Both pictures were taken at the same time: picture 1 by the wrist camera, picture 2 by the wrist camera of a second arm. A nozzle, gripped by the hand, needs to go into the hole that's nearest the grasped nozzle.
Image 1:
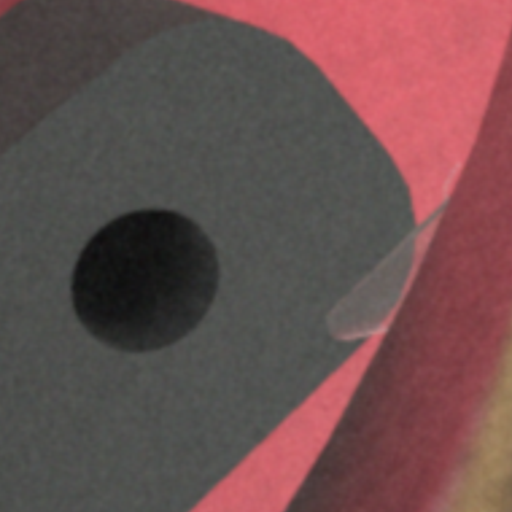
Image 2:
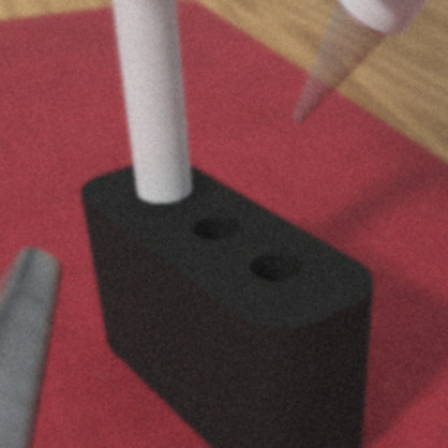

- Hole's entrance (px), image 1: (146, 280)
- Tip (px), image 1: (340, 324)
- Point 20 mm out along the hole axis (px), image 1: (226, 355)
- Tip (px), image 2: (298, 118)
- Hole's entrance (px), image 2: (276, 266)
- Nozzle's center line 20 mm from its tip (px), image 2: (363, 17)
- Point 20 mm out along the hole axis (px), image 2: (275, 168)
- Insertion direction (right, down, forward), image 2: [0.02, 0.80, 0.60]
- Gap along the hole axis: 30.2 mm
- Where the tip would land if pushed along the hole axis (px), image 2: (297, 276)
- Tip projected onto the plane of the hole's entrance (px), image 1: (197, 219)
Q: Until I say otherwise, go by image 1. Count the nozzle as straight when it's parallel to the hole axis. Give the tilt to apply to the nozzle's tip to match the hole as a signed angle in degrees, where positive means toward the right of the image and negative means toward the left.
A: +16°
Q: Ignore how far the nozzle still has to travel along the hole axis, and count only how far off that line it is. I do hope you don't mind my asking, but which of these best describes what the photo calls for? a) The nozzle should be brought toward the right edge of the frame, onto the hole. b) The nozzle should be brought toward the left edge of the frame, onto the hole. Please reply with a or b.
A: b
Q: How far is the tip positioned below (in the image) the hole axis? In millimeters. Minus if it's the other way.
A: -3.9
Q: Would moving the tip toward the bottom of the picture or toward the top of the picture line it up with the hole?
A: Down
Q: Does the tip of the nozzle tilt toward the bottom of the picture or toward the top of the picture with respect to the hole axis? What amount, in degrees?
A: Down, 27°
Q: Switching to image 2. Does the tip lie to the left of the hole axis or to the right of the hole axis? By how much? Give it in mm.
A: Right, 3.9 mm
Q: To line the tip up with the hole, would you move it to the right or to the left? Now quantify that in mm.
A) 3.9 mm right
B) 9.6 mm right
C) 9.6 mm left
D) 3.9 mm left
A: D
